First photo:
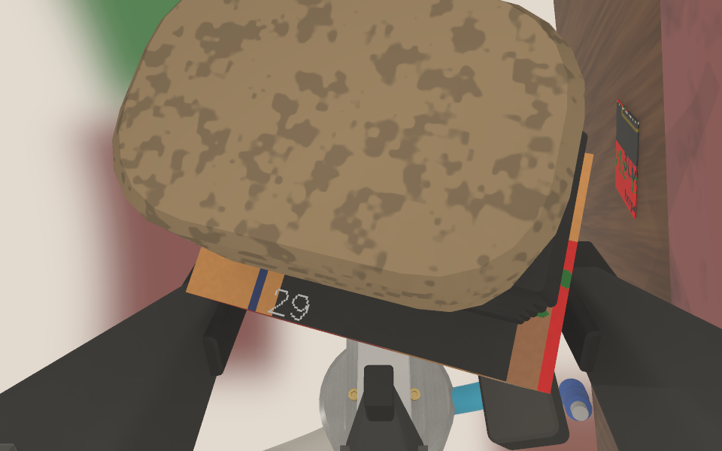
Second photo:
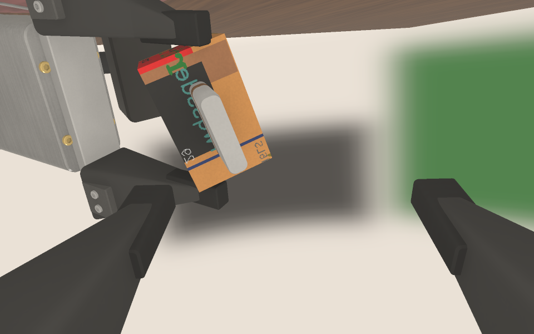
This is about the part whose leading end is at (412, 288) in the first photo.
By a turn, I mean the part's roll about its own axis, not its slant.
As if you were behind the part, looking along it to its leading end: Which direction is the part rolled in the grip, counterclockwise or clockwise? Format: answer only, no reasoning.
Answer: clockwise

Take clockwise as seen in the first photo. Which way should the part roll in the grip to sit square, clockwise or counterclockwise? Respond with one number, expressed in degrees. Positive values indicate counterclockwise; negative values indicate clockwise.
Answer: 16

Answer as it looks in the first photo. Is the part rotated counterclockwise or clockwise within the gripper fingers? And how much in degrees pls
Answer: clockwise, 16 deg
